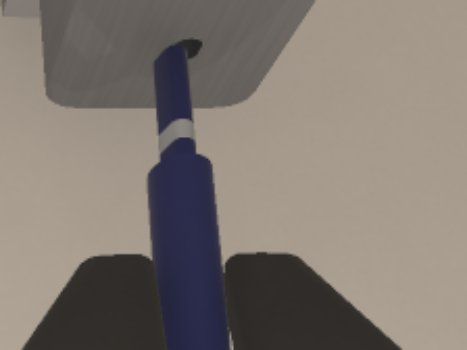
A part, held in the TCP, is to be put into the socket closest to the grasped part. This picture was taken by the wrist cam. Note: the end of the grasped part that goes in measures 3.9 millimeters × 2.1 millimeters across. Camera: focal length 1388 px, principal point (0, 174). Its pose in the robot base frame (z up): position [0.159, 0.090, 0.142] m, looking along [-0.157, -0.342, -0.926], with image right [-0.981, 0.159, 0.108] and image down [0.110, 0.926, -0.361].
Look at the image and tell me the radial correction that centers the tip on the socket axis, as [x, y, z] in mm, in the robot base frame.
[-1.9, 0.2, -1.0]
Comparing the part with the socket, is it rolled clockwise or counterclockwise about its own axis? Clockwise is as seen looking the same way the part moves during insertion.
Clockwise
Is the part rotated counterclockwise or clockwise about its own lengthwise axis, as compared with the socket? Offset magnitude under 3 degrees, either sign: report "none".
Clockwise
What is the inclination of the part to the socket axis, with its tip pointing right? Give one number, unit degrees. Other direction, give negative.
1
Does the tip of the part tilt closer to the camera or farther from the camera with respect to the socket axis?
Farther
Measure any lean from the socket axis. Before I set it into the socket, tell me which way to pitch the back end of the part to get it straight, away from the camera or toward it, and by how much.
Away from the camera by 15°
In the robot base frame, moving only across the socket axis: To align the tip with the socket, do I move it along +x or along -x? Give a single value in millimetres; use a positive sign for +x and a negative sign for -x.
-1.9
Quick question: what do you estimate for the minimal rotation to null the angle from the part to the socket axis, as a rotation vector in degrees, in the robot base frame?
[-15, 2, 5]
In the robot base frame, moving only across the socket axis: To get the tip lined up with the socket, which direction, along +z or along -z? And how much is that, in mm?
1.0 mm -z
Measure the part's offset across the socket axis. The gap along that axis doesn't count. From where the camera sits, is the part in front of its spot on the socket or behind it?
in front
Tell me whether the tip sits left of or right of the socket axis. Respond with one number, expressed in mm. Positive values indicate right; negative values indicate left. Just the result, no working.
-1.6
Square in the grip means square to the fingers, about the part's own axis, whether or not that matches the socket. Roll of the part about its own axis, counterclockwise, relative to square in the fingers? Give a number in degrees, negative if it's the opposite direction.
-31
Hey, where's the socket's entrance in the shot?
(186, 49)
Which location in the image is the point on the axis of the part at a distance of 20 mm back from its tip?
(184, 238)
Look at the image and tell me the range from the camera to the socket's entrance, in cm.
13.1 cm
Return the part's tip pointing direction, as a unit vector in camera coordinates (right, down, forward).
[0.01, -0.81, 0.59]
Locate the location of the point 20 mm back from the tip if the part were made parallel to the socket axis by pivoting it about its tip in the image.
(191, 264)
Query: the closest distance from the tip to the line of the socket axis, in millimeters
2.2
